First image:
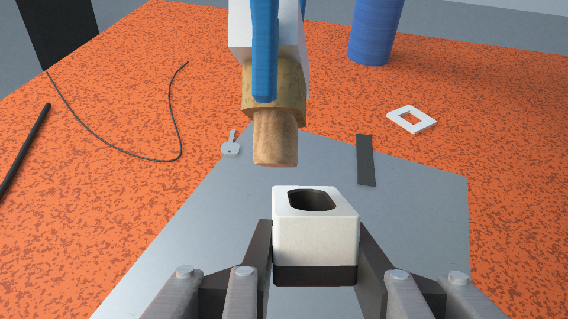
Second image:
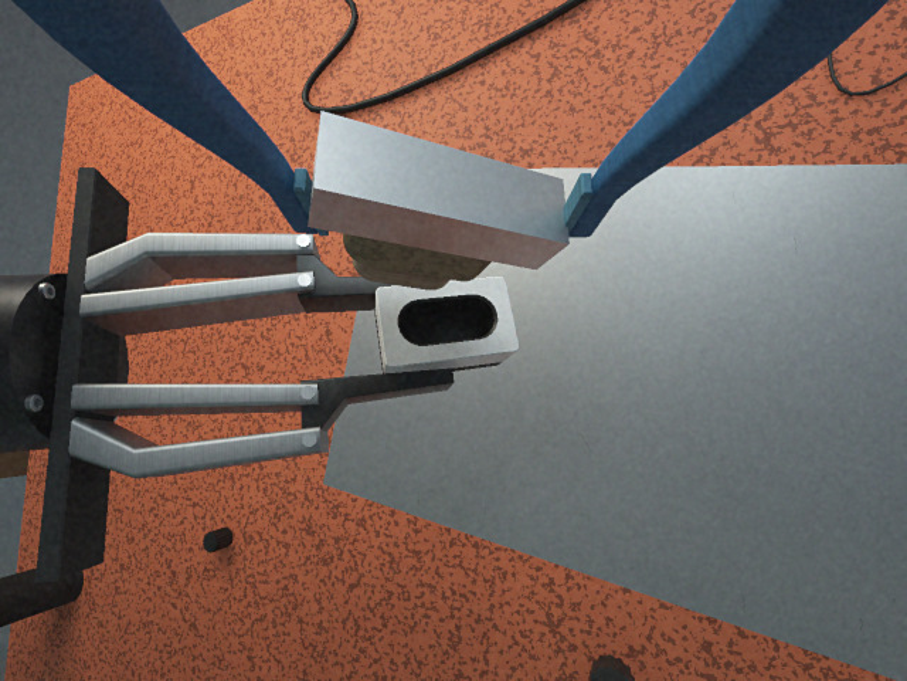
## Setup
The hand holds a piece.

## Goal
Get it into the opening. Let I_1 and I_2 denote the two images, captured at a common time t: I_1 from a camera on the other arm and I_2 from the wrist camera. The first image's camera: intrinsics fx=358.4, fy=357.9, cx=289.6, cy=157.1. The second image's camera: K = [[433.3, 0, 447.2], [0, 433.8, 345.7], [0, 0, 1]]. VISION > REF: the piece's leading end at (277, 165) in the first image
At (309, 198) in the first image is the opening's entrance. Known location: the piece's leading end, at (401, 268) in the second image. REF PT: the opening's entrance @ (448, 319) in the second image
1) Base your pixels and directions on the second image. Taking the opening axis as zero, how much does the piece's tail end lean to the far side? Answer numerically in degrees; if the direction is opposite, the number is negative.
5
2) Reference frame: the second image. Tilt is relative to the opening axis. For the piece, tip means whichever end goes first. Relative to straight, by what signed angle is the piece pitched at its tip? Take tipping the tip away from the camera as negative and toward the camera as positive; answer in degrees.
+5°
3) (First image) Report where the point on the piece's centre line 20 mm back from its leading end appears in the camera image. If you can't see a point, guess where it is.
(277, 106)
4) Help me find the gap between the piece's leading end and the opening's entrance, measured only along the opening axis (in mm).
15
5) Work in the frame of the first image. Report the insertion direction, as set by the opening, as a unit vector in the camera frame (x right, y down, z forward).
[-0.02, 0.99, 0.13]
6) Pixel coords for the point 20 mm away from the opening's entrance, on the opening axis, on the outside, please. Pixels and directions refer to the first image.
(311, 146)
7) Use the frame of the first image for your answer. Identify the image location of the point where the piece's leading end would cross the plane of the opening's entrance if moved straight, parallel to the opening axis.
(276, 209)
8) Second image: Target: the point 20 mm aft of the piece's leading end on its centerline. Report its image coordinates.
(421, 236)
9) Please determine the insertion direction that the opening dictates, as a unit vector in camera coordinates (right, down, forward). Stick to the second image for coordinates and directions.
[-0.17, 0.25, 0.95]
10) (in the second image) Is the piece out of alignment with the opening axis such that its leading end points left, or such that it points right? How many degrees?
10 degrees left
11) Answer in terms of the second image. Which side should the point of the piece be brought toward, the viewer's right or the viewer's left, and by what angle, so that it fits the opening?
The viewer's right, 10°
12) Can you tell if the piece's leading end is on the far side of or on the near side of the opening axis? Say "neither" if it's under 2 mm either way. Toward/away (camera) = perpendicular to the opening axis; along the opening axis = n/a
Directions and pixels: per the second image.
Far side
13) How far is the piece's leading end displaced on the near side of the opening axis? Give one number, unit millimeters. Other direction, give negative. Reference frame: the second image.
-5
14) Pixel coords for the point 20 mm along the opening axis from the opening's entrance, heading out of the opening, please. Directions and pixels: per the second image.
(460, 298)
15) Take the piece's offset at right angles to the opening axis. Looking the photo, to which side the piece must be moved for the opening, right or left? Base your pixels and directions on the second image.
Right
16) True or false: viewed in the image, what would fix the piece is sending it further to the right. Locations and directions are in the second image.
True
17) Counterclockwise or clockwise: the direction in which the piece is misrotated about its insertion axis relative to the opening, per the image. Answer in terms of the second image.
clockwise
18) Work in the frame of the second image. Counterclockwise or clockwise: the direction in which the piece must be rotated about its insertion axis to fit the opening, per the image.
counterclockwise
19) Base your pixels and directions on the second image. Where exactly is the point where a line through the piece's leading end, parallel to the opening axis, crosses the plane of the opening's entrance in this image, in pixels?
(398, 287)
